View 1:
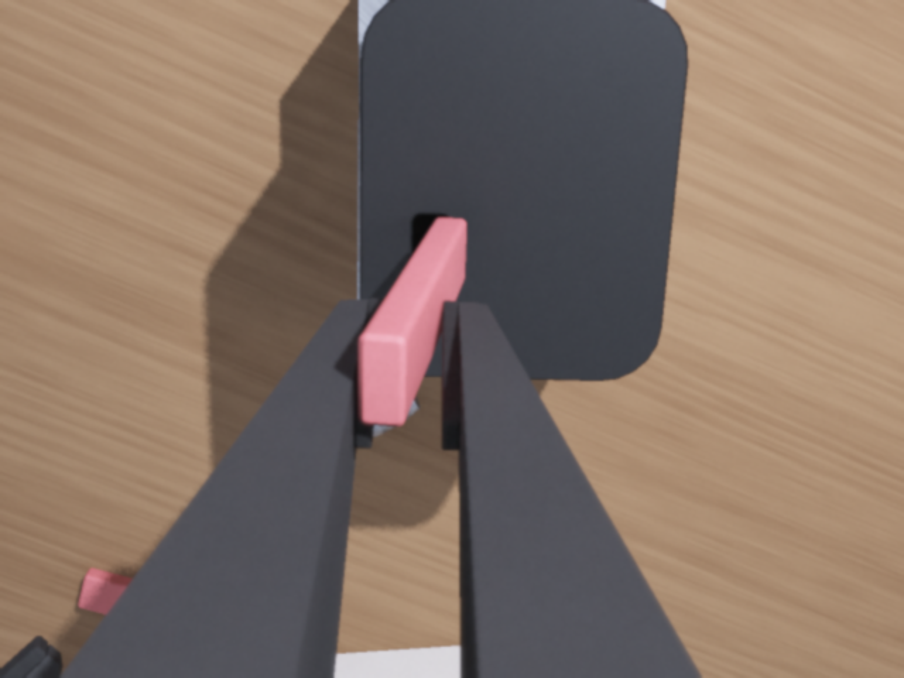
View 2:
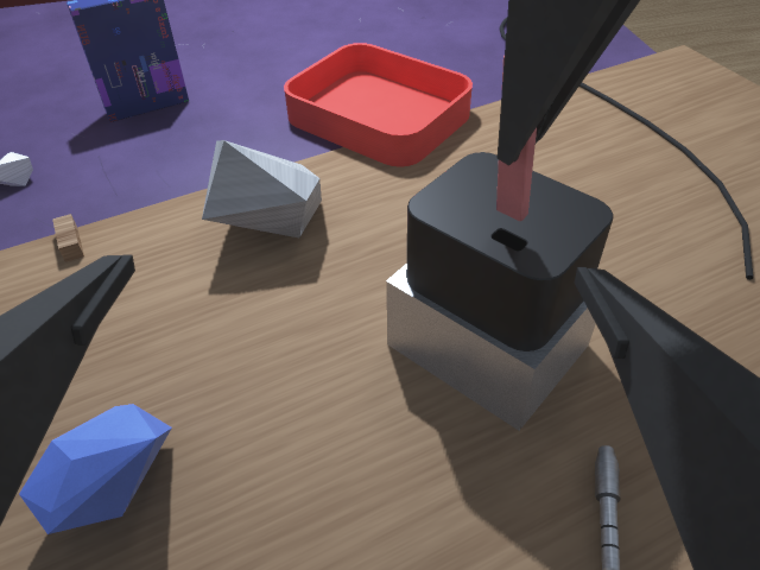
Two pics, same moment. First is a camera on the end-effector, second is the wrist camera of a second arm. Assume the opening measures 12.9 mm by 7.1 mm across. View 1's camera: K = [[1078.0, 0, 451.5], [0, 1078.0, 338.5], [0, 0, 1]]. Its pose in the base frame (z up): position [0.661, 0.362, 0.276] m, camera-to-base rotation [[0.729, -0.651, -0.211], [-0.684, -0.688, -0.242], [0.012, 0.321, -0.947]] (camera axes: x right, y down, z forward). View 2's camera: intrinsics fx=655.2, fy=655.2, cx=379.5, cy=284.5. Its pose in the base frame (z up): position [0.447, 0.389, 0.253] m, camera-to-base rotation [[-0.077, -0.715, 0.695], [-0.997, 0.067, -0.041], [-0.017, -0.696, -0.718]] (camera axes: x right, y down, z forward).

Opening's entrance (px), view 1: x=430, y=249
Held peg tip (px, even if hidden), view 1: x=450, y=249
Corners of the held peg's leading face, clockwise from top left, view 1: x=438, y=220, x=463, y=222, x=461, y=278, x=437, y=277
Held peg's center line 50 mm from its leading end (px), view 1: x=402, y=340
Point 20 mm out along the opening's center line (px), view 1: x=429, y=279
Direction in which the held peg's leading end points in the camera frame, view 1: [0.12, -0.31, 0.94]
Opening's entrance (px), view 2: x=509, y=239
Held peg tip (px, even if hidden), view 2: x=511, y=212
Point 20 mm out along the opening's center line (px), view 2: x=516, y=197
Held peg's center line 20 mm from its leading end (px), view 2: x=514, y=172
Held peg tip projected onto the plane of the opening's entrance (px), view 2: x=508, y=232
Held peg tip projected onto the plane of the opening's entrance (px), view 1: x=449, y=236

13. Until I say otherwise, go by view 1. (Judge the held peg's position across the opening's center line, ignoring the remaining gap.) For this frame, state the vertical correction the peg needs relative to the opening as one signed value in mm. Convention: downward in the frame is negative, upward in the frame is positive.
-2 mm

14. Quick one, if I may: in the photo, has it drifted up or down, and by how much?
Up, 2 mm

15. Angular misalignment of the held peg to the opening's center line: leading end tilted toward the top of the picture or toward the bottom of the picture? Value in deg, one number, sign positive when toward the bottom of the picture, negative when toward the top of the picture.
0

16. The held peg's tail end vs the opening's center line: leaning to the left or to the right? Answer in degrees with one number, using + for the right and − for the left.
-8

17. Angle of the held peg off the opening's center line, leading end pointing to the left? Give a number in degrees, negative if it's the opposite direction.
-8

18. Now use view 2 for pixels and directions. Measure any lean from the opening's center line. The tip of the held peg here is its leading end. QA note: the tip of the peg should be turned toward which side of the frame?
Left

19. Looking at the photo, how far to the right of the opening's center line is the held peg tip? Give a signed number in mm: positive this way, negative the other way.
-1

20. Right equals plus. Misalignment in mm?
-1 mm

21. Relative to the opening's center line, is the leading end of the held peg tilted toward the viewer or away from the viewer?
Away

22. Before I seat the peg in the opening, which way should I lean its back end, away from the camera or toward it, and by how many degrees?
Away from the camera, by 7 degrees.
